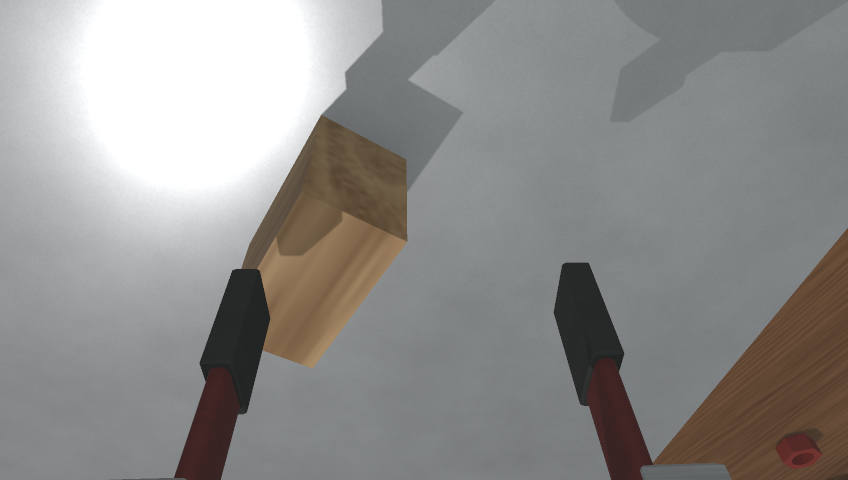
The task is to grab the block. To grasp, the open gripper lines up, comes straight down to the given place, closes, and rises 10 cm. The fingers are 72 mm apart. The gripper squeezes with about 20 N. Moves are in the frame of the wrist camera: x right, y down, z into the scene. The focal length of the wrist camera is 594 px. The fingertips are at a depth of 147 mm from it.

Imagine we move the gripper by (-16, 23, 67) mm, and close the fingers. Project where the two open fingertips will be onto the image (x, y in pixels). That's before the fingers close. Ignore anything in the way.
(270, 342) and (471, 338)

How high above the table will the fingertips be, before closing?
23 mm

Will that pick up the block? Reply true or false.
false
